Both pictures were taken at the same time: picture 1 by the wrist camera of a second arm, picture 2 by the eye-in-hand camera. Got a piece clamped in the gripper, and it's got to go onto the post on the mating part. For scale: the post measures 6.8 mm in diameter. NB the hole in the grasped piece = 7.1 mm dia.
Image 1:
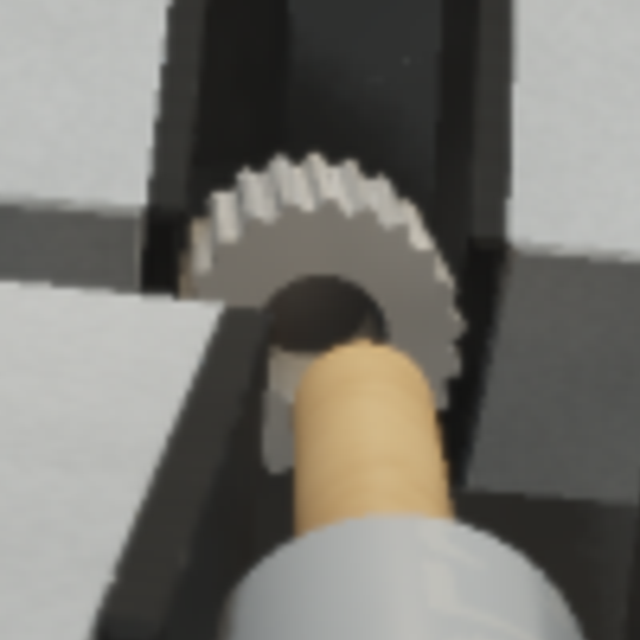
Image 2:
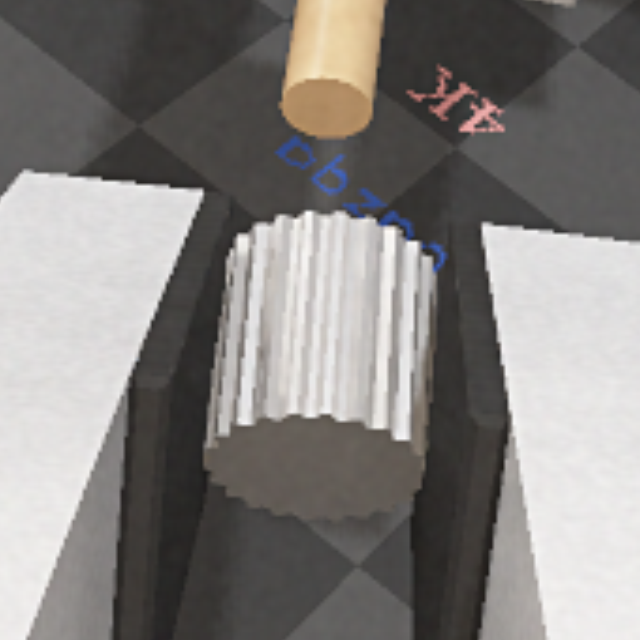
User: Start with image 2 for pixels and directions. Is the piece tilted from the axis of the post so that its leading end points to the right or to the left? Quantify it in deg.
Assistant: Left, 2°
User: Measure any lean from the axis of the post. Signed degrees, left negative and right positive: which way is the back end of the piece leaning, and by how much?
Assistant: +2°
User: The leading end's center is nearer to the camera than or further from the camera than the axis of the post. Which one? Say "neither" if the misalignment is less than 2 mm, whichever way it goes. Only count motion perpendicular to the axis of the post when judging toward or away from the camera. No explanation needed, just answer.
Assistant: neither
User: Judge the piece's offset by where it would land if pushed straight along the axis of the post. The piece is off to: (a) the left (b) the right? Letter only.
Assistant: b
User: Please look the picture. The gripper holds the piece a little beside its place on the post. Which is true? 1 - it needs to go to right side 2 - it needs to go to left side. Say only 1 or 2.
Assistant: 2
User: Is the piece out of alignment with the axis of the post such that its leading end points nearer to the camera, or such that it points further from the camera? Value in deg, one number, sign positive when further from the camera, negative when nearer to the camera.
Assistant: -3
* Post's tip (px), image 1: (362, 412)
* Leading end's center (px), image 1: (321, 341)
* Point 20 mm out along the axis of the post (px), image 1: (352, 313)
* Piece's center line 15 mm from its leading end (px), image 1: (306, 287)
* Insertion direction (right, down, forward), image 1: [0.16, 0.34, -0.93]
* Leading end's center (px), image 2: (330, 273)
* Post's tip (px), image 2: (326, 108)
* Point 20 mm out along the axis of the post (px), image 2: (297, 330)
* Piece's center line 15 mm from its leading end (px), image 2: (316, 463)
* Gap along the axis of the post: 14.6 mm
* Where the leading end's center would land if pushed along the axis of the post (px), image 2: (349, 114)
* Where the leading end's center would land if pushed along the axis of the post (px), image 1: (325, 416)
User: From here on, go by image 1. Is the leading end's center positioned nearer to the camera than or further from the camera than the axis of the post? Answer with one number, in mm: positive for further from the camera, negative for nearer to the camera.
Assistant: 0.0
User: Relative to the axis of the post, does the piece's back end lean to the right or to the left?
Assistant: Left
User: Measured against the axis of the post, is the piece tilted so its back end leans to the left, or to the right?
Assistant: Left
